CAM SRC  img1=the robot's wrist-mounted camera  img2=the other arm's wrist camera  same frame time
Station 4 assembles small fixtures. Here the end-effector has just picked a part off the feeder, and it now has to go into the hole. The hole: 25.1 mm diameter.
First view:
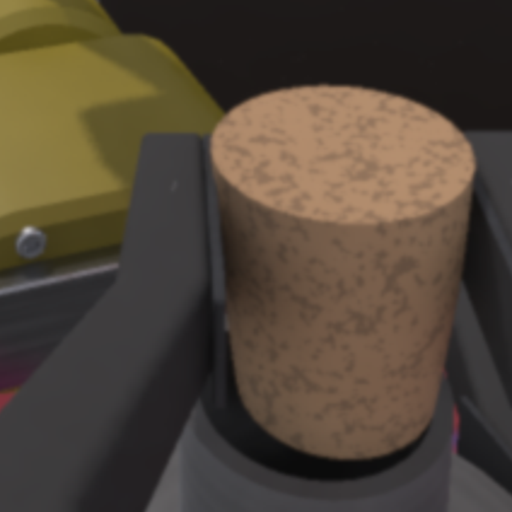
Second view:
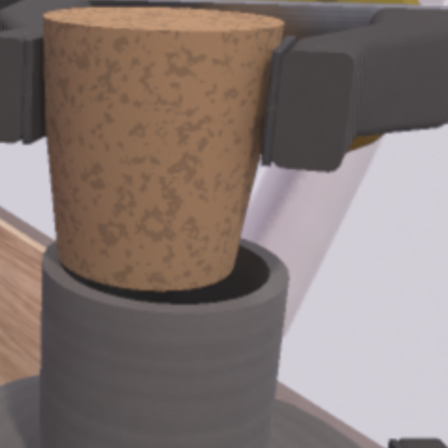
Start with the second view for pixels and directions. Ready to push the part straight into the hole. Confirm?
No. Shift the part 2 mm to the right. Then guide it straight in.
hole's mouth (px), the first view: (313,386)
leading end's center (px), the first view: (334,380)
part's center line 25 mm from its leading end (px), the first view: (339,175)
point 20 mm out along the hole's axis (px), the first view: (318,225)
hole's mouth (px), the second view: (162,261)
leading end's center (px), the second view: (144,255)
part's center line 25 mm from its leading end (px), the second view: (158,47)
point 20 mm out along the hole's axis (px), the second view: (173,98)
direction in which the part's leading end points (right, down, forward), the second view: [-0.02, 0.94, 0.33]
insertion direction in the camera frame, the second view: [0.00, 0.95, 0.32]
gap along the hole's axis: 1 mm
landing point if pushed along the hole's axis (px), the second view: (143,260)
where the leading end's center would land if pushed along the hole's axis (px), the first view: (334,385)
